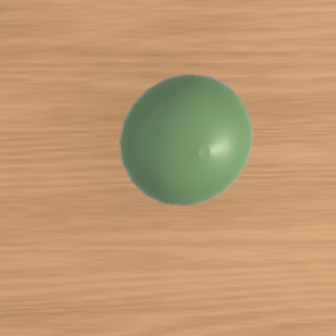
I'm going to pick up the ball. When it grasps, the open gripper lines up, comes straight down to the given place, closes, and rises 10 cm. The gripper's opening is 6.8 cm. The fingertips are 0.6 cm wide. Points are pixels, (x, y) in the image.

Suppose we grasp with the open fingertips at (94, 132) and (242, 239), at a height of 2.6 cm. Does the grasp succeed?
No
